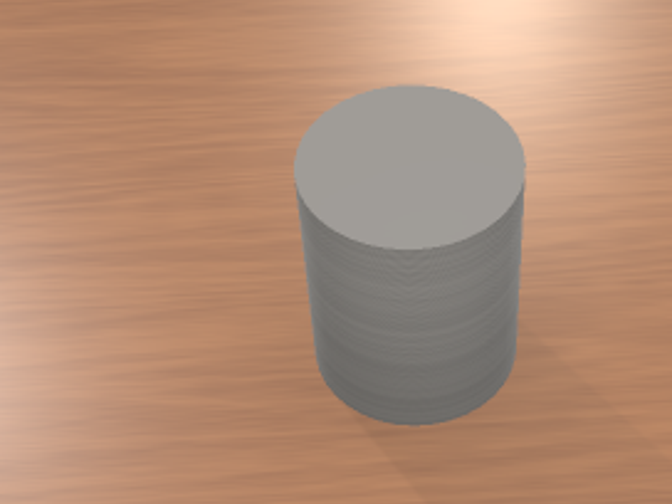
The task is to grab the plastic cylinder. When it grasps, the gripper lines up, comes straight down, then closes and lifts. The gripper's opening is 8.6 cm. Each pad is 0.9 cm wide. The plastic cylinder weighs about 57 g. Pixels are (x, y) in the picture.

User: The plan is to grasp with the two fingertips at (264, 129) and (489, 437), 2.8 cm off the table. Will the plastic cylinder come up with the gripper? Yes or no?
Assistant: Yes
